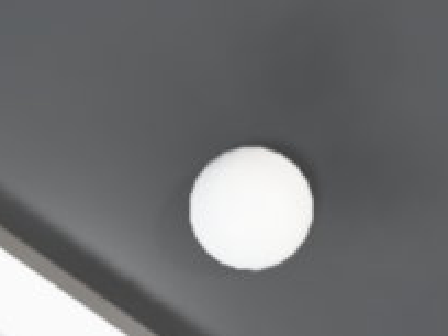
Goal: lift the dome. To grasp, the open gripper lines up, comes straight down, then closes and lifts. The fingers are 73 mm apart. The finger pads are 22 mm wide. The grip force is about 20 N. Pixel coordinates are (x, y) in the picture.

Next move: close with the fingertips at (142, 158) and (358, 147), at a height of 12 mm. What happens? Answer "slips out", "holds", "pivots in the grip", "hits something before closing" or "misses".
slips out
